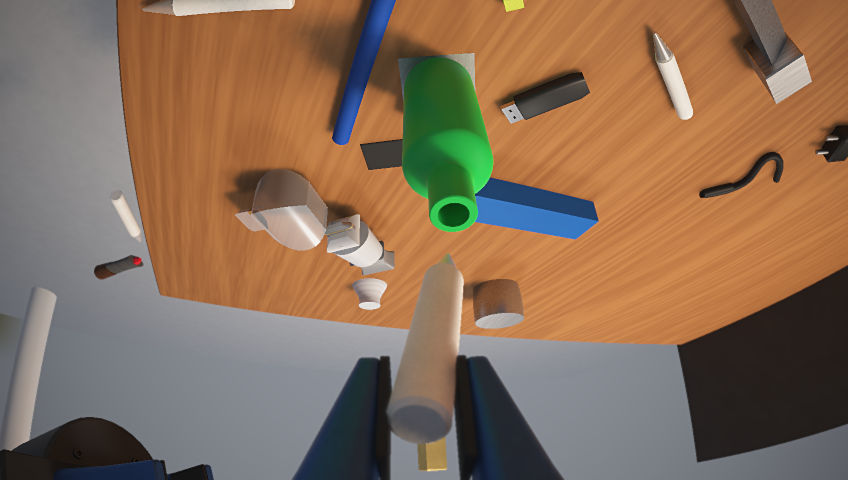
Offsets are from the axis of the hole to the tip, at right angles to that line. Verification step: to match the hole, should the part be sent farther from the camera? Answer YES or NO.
YES
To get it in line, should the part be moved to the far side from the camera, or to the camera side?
To the far side from the camera, 1.3 mm.
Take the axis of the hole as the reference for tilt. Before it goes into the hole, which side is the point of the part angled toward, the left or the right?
It's angled toward the right.
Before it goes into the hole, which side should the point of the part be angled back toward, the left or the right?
It should be angled back toward the left.
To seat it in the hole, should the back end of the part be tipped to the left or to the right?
right
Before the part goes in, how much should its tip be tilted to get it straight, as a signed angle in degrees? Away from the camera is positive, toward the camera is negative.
-26°
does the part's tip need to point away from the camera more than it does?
no
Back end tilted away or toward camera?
toward
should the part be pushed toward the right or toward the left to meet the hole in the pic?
toward the right
